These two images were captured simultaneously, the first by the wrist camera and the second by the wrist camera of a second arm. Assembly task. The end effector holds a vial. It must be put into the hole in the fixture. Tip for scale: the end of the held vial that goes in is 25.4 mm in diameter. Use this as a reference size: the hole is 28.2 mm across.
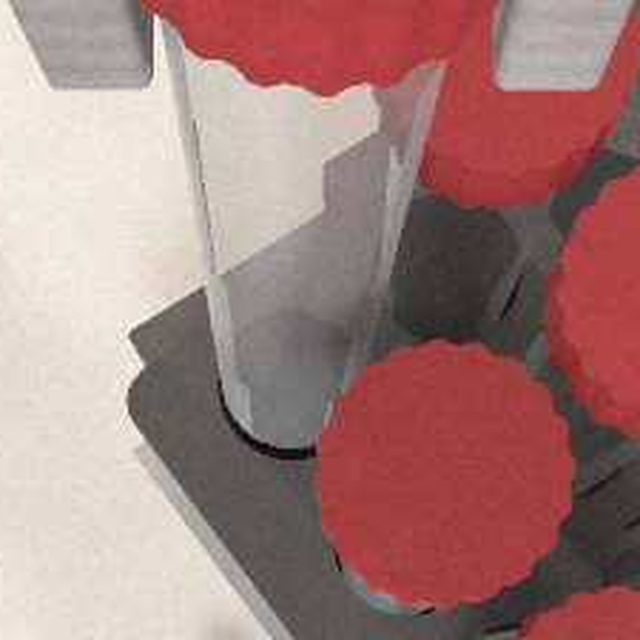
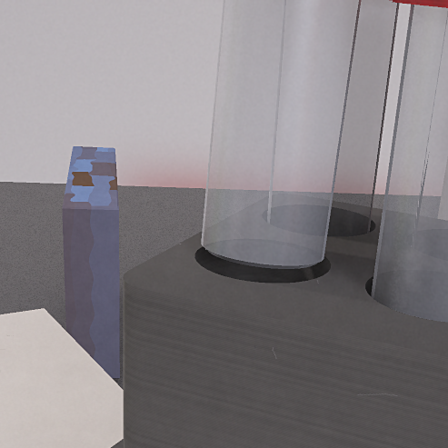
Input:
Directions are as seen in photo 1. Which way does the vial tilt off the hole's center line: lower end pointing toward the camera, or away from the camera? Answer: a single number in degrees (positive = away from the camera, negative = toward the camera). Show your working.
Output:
Lower end at (290, 382)
50 mm back along its center line: (297, 238)
If it were straight, that would be at (266, 256)
The difference has a component of 12.2 px away from the camera
At about 7.9 px/mm, that's 12.2 / 7.9 = 1.5 mm
Its top leans asin(1.5 / 50) = 2° that way, so its lower end points toward the camera
Answer: -2
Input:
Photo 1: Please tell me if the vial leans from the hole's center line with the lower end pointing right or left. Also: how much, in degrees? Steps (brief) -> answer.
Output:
Lower end at (290, 382)
50 mm back along its center line: (297, 238)
If it were straight, that would be at (266, 256)
The difference has a component of 33.7 px right
At about 7.76 px/mm, that's 33.7 / 7.76 = 4.3 mm
Its top leans asin(4.3 / 50) = 5° that way, so its lower end points left
Answer: Left, 5°
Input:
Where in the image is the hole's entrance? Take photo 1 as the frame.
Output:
(292, 385)
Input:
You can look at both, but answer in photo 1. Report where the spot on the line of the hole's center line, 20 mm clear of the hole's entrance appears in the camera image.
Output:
(284, 346)
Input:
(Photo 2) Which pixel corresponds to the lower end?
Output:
(262, 253)
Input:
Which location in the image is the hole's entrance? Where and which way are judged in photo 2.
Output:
(263, 259)
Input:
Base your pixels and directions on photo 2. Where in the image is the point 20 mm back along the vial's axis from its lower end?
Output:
(273, 155)
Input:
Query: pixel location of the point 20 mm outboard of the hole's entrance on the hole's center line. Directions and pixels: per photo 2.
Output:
(270, 162)
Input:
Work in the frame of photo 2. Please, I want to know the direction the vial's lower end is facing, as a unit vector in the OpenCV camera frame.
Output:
[-0.12, 0.93, 0.34]
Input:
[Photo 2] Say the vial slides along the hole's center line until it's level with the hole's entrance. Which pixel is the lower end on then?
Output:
(261, 259)
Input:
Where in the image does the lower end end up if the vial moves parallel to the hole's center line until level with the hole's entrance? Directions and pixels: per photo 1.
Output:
(290, 384)
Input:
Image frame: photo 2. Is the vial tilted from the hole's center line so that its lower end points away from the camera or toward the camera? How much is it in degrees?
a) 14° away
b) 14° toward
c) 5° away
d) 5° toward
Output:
d
